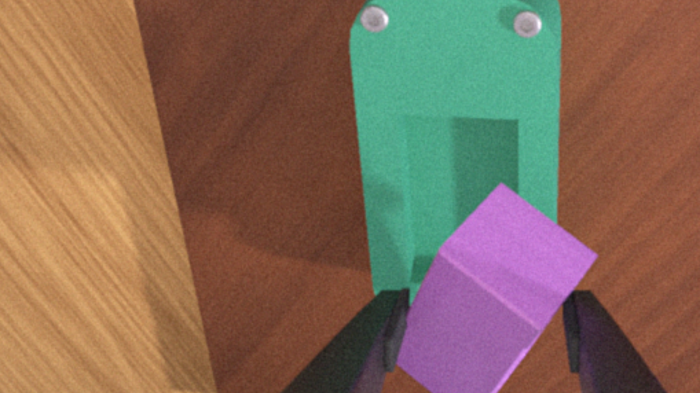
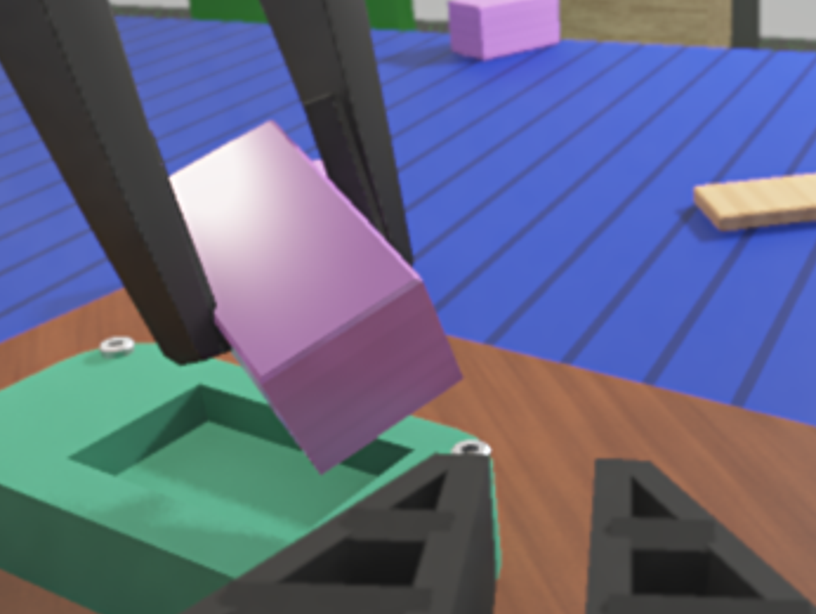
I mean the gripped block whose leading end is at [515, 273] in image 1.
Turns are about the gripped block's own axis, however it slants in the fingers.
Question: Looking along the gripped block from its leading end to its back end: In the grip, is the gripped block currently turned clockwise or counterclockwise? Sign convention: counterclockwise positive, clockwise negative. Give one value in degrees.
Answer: 22

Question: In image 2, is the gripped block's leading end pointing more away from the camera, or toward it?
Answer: Away

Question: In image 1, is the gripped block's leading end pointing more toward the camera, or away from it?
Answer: Away

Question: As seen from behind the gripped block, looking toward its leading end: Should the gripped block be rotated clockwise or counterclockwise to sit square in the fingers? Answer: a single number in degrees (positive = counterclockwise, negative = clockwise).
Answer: 22
